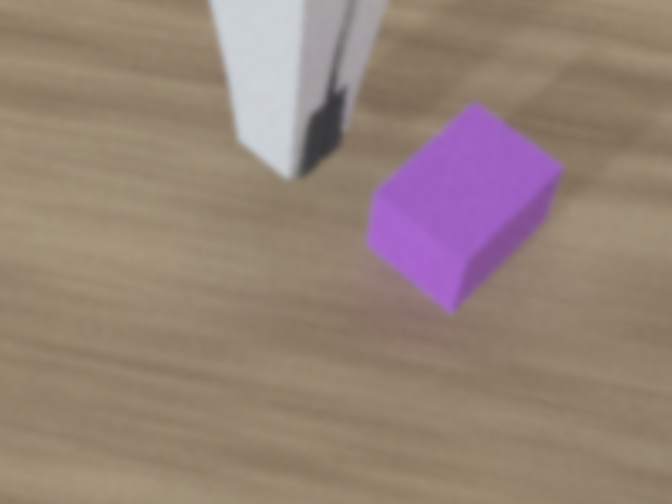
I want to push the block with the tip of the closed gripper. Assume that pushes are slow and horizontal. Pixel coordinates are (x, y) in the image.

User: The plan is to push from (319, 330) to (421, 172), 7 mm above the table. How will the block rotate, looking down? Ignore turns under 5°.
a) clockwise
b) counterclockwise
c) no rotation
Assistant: a

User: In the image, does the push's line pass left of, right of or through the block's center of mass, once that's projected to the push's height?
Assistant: Left of it

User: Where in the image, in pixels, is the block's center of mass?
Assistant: (463, 206)
